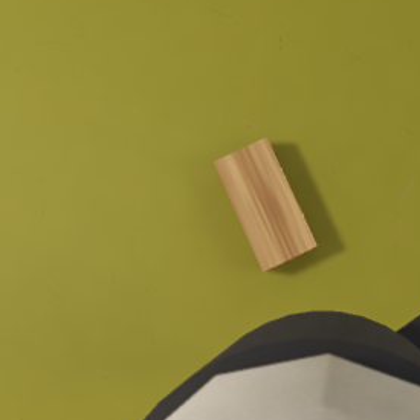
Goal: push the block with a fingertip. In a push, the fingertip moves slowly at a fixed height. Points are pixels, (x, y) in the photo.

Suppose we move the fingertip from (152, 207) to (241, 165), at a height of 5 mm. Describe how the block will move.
It slides, and turns clockwise by about 25° (seen from above).
